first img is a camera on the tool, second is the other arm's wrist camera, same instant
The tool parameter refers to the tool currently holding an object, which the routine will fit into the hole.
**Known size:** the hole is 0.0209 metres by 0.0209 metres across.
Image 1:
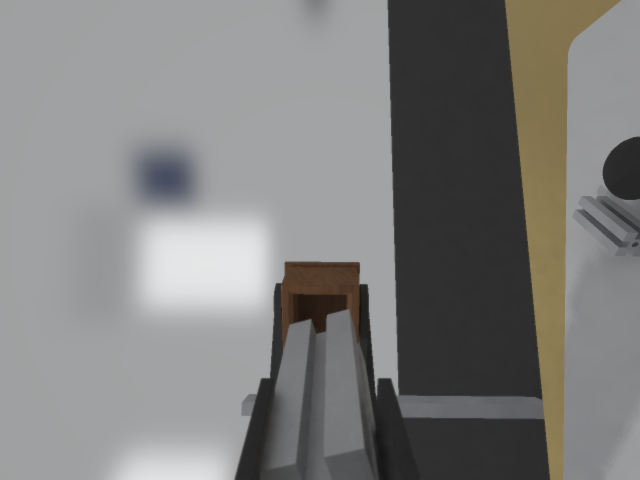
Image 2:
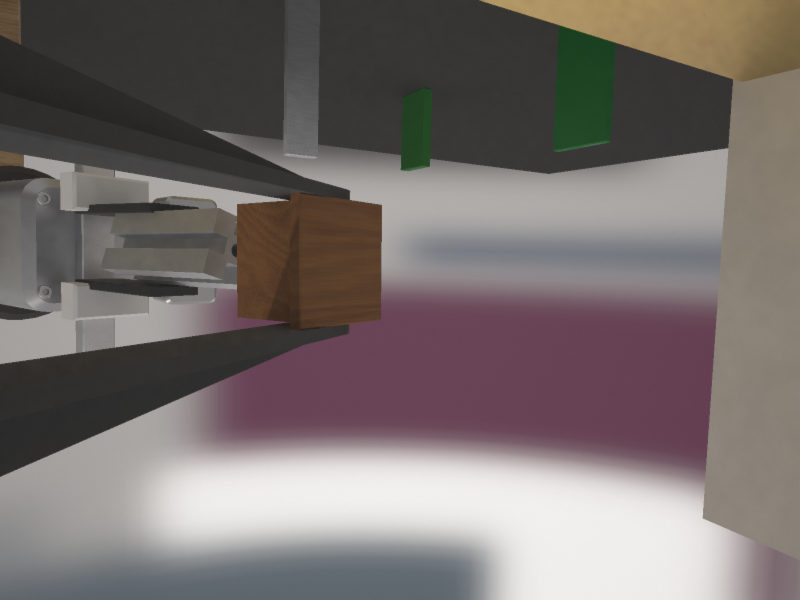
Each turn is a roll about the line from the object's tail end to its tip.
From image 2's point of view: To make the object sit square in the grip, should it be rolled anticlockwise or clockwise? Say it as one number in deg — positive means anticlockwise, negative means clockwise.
17

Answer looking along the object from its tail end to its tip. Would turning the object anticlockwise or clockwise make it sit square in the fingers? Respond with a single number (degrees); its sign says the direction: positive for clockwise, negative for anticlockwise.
17
